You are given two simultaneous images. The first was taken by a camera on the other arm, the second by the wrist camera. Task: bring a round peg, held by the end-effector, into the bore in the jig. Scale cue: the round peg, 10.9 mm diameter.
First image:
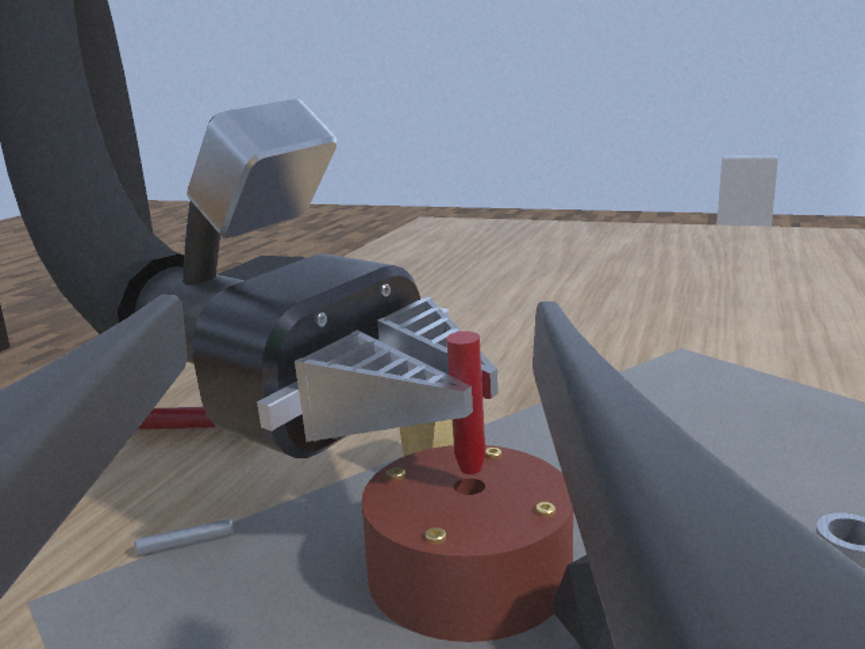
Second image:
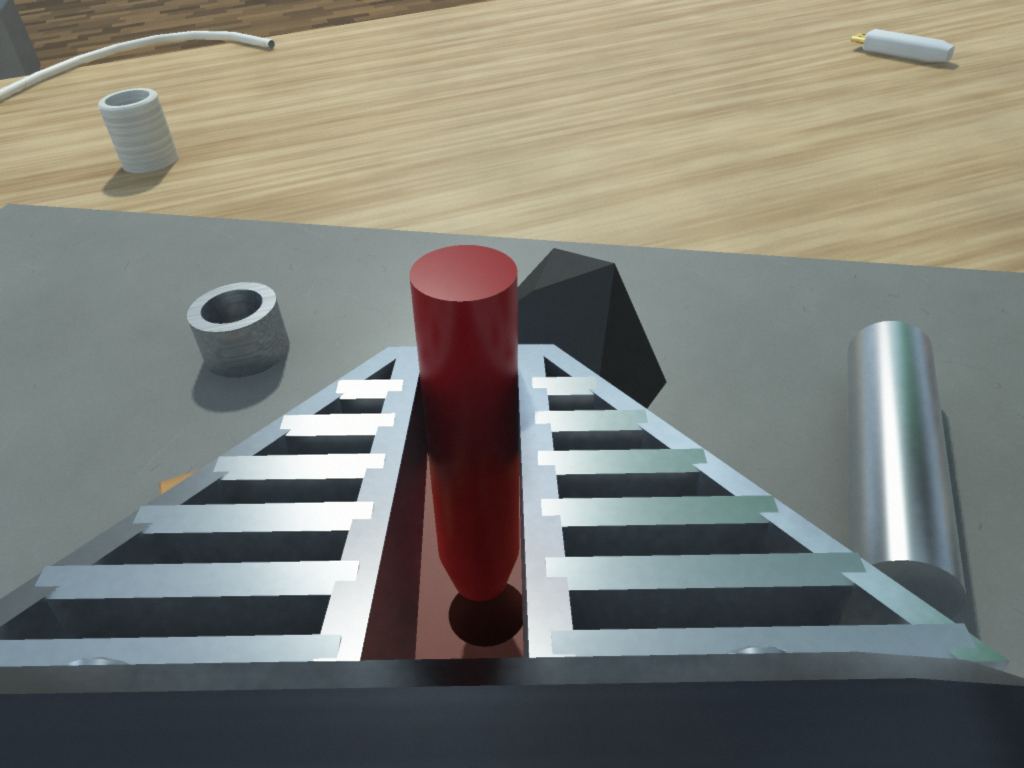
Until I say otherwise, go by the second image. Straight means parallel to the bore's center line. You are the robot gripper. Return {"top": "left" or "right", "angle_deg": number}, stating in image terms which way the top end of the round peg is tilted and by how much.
{"top": "right", "angle_deg": 3.4}

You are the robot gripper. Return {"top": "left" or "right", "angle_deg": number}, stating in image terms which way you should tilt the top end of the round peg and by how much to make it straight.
{"top": "left", "angle_deg": 3.4}

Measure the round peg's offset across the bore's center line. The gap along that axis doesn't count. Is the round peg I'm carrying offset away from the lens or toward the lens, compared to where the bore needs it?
It's offset away from the lens.

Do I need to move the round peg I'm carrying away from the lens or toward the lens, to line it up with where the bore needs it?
I need to move it toward the lens.
